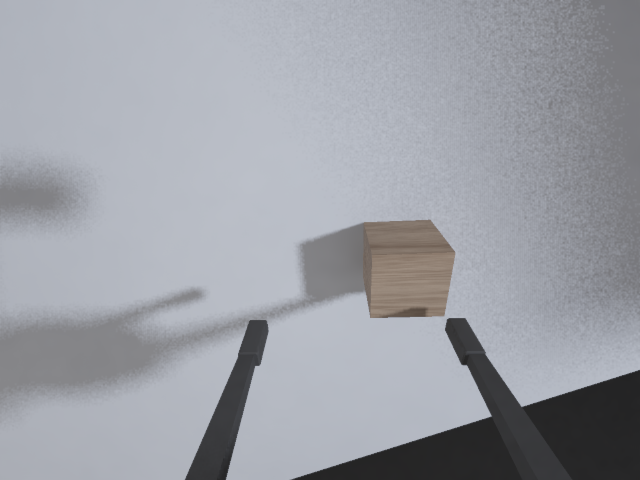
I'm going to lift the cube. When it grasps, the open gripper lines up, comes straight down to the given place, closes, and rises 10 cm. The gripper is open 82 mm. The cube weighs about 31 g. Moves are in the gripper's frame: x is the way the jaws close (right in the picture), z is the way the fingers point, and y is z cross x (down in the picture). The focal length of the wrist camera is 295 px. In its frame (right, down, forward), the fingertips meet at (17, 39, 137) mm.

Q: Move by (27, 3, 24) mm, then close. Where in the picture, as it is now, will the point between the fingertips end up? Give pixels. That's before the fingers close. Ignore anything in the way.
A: (403, 297)

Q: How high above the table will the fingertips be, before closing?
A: 26 mm

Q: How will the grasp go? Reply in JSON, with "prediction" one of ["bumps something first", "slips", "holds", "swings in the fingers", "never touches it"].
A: {"prediction": "holds"}

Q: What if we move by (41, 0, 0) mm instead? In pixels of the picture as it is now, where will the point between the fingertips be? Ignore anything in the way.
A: (444, 324)

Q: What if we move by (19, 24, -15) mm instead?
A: (399, 389)

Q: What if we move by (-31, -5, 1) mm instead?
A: (288, 315)
